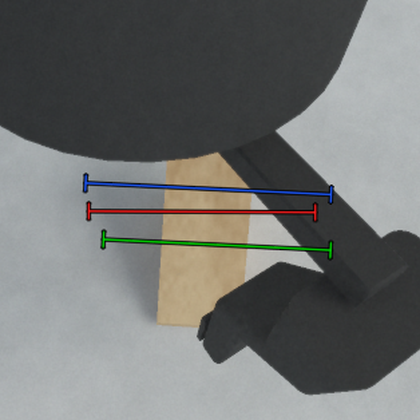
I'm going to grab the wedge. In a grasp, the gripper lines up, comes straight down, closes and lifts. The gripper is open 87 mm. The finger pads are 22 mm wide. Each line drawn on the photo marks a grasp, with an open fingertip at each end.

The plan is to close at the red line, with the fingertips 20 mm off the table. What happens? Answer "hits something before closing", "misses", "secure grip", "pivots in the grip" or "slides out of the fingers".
secure grip
